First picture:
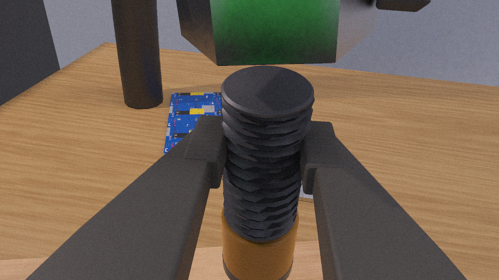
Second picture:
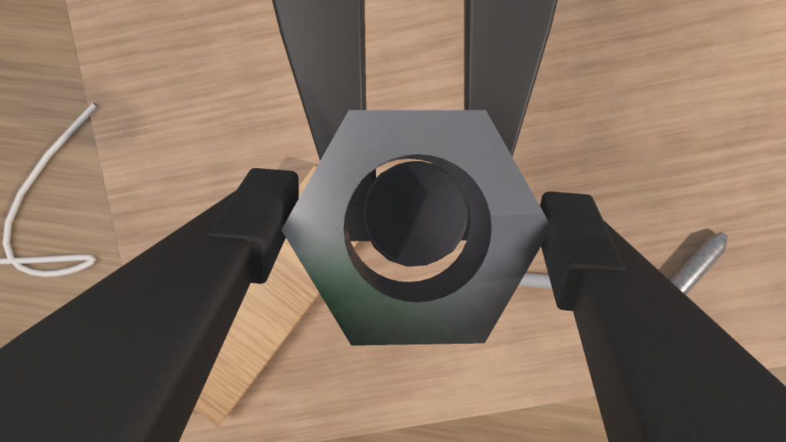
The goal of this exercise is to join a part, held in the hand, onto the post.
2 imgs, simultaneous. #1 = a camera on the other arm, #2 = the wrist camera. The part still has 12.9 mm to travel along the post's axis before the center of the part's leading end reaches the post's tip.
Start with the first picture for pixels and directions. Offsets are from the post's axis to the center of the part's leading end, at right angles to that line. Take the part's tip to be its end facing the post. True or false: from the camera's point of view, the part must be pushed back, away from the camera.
False
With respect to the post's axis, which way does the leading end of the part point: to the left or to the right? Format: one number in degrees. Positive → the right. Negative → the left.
4.7
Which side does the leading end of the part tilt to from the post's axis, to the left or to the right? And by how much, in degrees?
4.7° right
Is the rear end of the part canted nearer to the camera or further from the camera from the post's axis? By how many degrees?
5.8° further
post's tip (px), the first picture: [267, 86]
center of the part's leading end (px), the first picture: [276, 33]
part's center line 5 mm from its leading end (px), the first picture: [276, 11]
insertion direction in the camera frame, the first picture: [-0.02, 0.78, 0.63]
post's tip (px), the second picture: [415, 213]
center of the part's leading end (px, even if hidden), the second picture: [408, 220]
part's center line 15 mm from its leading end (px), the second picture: [415, 226]
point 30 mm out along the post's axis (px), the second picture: [415, 204]
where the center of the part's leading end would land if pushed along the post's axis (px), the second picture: [409, 222]
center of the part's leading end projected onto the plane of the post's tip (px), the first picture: [273, 82]
